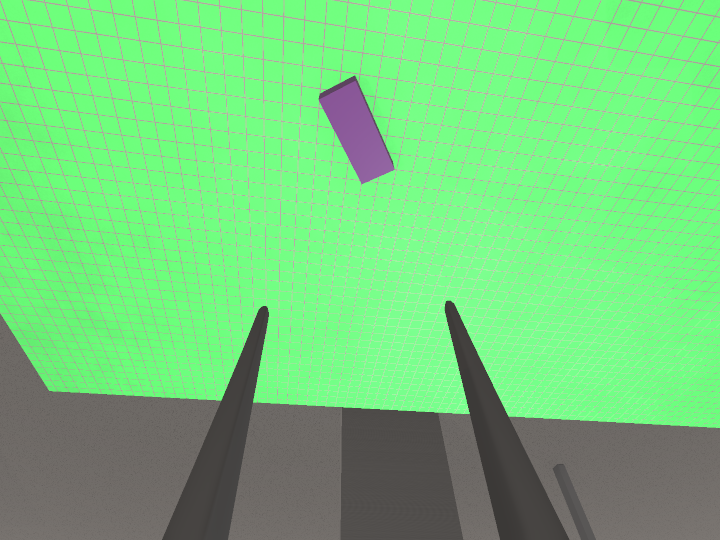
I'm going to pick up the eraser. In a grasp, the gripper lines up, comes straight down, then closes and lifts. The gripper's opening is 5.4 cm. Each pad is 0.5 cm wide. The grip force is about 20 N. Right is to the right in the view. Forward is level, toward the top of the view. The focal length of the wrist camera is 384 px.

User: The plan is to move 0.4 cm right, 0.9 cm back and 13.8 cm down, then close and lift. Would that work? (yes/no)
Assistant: yes

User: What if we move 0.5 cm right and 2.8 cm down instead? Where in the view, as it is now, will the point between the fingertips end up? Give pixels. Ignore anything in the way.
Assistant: [368, 253]

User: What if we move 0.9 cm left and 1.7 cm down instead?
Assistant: [330, 273]

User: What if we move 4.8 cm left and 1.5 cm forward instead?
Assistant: [185, 272]

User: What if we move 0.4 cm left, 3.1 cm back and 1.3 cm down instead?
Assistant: [346, 341]

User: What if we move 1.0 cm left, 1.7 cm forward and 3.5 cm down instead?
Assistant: [326, 203]

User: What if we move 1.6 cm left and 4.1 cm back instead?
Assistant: [315, 386]

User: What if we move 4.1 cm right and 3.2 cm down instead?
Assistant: [465, 244]

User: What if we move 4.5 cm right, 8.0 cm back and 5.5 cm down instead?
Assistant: [437, 338]
